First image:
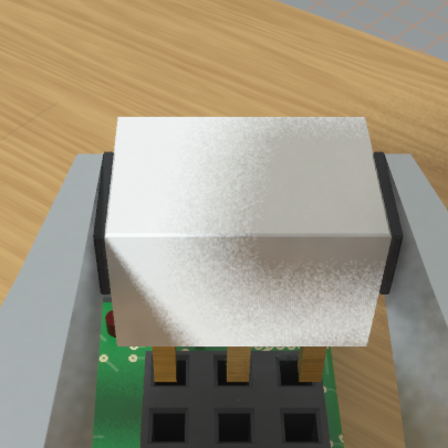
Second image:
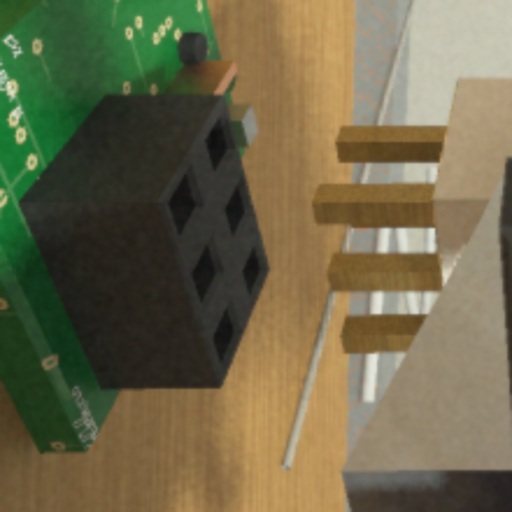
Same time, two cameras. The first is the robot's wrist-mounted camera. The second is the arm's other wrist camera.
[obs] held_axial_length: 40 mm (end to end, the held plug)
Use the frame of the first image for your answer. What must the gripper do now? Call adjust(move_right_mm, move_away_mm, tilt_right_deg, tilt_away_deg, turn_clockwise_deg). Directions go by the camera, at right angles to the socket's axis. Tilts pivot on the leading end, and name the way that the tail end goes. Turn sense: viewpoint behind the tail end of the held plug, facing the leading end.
adjust(0.0, 0.0, 0, 0, 0)

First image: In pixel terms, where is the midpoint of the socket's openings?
x=233, y=397

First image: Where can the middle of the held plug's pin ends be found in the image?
x=236, y=344

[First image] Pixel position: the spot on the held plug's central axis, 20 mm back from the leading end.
x=240, y=266

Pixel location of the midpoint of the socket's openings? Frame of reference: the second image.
x=224, y=240

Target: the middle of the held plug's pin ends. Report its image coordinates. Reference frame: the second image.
x=342, y=239

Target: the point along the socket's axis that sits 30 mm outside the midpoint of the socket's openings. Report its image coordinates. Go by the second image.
x=441, y=239

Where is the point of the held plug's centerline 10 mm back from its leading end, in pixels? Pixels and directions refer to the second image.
x=414, y=239

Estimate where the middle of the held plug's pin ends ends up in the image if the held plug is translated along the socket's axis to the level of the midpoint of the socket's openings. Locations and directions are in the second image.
x=224, y=240

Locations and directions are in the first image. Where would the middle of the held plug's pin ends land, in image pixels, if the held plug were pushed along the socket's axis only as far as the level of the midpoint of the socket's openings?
x=233, y=397
